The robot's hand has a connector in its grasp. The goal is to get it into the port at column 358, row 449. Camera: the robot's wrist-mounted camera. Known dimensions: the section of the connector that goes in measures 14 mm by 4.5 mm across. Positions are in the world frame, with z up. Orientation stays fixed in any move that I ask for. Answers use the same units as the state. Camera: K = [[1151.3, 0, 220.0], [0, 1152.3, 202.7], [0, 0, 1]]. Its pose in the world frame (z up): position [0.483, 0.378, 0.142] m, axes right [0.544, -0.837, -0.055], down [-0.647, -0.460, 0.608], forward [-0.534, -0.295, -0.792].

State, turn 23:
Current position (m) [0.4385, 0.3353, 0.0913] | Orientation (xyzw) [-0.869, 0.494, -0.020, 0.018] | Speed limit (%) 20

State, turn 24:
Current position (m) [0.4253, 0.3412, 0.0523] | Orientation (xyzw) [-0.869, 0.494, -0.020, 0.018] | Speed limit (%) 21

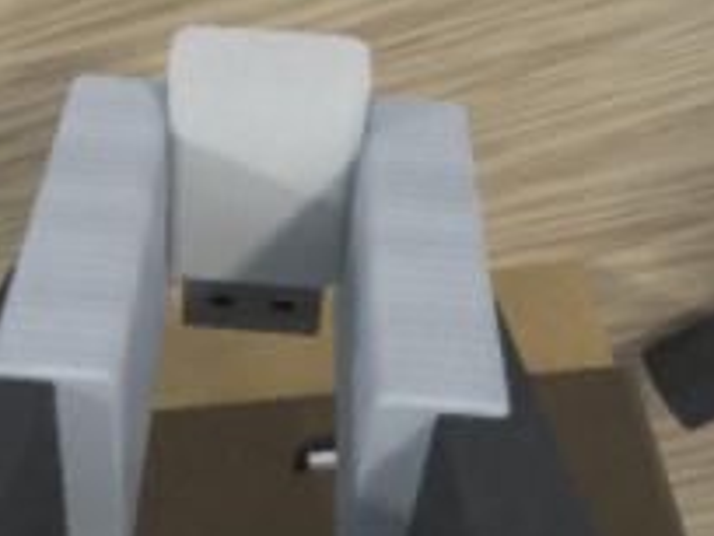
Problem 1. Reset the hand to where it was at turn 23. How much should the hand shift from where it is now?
[0.0132, -0.0059, 0.0390]
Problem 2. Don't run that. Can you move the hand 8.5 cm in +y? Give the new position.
[0.4253, 0.4262, 0.0523]
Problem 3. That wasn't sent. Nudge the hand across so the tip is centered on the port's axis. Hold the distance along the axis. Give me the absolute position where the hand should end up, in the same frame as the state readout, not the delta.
[0.4315, 0.3349, 0.0557]
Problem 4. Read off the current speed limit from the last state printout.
21%
